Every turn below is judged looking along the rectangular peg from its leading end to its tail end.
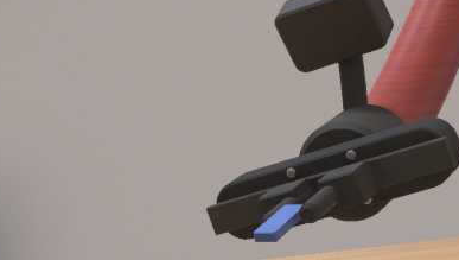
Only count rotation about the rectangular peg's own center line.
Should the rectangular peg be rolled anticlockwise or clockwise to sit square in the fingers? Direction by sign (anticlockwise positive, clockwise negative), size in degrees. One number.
+14
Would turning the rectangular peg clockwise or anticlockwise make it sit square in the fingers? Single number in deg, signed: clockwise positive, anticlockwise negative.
-14
